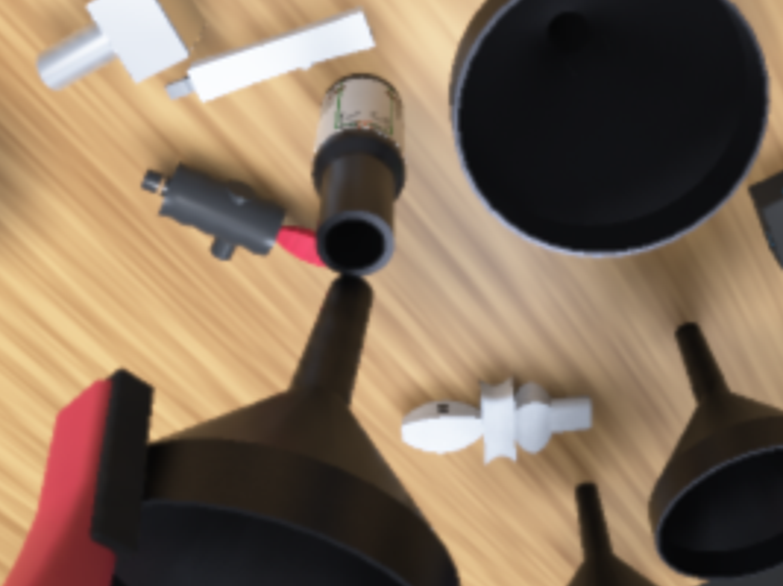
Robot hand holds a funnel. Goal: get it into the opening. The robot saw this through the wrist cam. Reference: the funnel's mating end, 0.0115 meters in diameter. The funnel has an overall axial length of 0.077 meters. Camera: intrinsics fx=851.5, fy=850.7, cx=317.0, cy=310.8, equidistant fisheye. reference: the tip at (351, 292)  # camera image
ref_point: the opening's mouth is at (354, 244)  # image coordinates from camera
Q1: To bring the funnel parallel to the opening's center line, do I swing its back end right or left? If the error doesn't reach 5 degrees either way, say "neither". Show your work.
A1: Tip at (351, 292)
50 mm back along its center line: (292, 484)
If it were straight, that would be at (339, 485)
The difference has a component of 47.2 px left
At about 6.41 px/mm, that's 47.2 / 6.41 = 7.4 mm
Its back end leans asin(7.4 / 50) = 9° that way, so its tip points right
Answer: Right
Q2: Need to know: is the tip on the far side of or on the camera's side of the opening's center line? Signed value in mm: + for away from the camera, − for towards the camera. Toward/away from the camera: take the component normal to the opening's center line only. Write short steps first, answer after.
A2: Tip at (351, 292), opening at (354, 244)
Gap along the axis ≈ 5.9 mm
Pushed straight in, it lands at (352, 275)
Its miss has a component of 31.0 px away from the camera
Scale that way ≈ 4.07 px/mm
Offset = 31.0 / 4.07 = 7.6 mm
Answer: +7.6
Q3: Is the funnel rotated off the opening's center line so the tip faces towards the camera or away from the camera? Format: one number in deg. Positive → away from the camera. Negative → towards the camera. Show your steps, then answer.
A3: If it were straight, the funnel would be seen about 37° from end-on
It's seen about 39° from end-on
Its back end leans 39 - 37 = 2° away from the camera, so its tip points towards the camera
Answer: -2
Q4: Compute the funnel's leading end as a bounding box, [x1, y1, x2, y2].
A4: [328, 274, 374, 310]
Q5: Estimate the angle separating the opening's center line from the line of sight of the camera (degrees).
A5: 34
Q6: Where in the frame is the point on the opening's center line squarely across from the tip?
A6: (353, 261)
